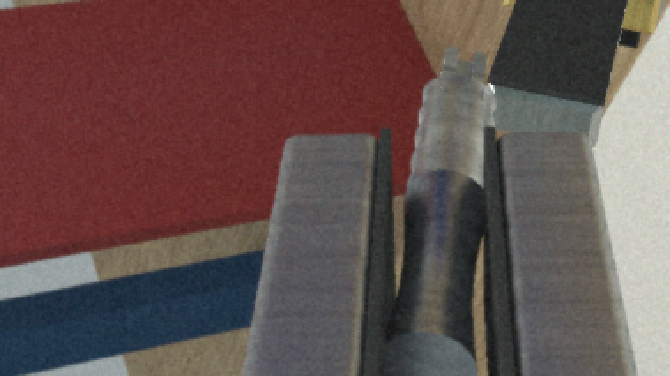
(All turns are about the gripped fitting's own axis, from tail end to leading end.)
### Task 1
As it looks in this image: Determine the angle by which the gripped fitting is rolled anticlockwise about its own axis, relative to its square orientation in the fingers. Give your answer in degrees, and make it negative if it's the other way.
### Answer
-11

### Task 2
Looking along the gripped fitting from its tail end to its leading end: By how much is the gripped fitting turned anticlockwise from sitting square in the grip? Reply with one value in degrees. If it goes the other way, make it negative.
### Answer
-11

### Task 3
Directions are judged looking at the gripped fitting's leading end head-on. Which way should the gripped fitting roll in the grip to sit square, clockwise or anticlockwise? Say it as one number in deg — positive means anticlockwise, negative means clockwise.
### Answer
-11

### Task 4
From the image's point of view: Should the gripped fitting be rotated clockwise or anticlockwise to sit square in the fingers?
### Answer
anticlockwise
